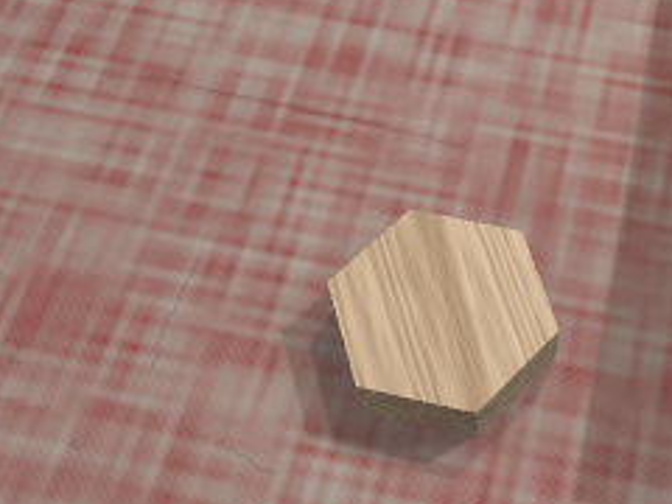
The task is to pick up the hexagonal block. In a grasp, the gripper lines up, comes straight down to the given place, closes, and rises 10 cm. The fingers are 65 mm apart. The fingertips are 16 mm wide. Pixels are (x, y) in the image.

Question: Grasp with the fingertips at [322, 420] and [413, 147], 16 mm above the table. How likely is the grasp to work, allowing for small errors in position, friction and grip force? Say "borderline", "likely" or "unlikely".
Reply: unlikely
